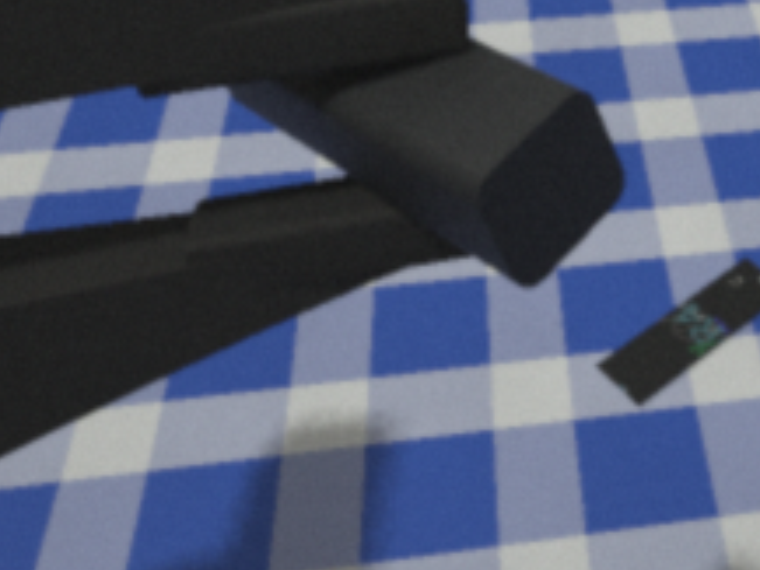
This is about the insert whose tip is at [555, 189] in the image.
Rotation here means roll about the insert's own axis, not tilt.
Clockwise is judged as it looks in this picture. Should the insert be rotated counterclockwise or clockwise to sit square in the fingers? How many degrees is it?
clockwise, 15°

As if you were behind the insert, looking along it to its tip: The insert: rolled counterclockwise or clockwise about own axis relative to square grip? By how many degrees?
clockwise, 15°

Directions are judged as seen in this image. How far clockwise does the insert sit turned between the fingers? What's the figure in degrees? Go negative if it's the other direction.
-15

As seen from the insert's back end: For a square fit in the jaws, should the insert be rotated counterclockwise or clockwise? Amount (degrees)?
counterclockwise, 15°
